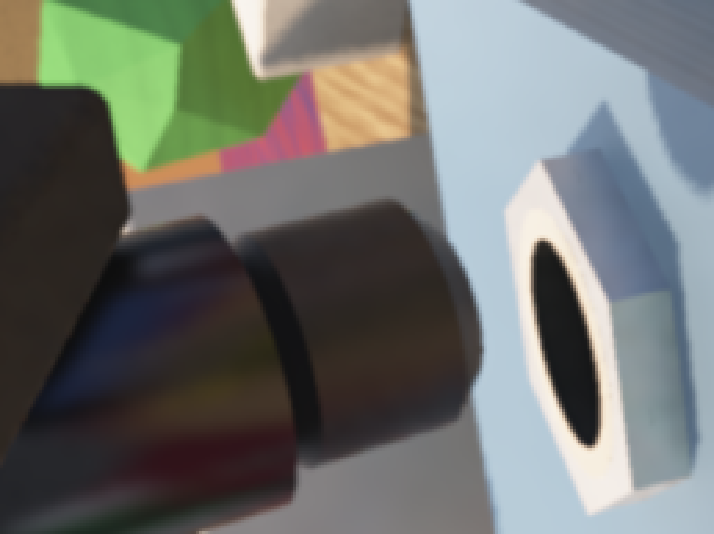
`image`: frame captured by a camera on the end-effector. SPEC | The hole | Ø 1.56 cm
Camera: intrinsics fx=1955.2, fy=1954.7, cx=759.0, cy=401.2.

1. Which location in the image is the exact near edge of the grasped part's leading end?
(474, 295)

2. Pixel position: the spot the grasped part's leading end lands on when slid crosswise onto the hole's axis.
(434, 374)

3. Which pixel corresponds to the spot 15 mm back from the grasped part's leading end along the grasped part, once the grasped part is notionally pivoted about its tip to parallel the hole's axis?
(214, 356)

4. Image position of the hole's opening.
(565, 344)

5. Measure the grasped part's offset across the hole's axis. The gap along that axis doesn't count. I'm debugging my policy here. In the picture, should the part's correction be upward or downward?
Downward

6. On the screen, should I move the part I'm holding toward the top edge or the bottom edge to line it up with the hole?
bottom

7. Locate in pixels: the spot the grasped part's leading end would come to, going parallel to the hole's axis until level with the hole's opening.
(588, 272)

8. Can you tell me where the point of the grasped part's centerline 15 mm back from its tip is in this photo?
(223, 367)

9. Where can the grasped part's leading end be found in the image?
(447, 304)

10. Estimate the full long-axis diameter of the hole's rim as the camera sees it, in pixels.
218

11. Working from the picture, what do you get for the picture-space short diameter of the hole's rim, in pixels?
53

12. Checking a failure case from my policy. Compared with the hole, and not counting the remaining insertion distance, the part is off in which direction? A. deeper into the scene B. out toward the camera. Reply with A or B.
B

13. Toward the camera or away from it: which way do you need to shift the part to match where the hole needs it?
Away

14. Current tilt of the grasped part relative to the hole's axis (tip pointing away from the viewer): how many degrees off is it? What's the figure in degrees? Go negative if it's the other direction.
9

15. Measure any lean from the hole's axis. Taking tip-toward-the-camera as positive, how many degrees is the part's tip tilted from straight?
-9 degrees

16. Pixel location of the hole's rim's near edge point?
(592, 339)

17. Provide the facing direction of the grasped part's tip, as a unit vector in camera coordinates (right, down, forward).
[0.84, -0.28, 0.46]

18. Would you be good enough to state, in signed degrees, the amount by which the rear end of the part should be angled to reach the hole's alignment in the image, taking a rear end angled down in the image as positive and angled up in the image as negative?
-3°

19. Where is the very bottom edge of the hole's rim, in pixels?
(590, 449)
